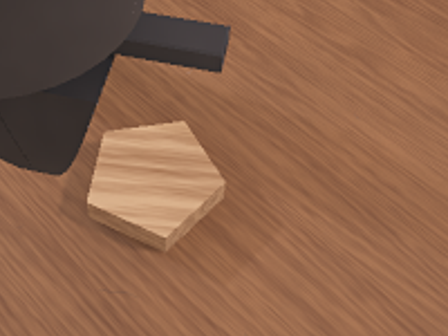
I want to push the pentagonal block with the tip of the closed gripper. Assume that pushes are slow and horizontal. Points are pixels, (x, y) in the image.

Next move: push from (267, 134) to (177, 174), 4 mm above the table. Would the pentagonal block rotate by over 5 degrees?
No.
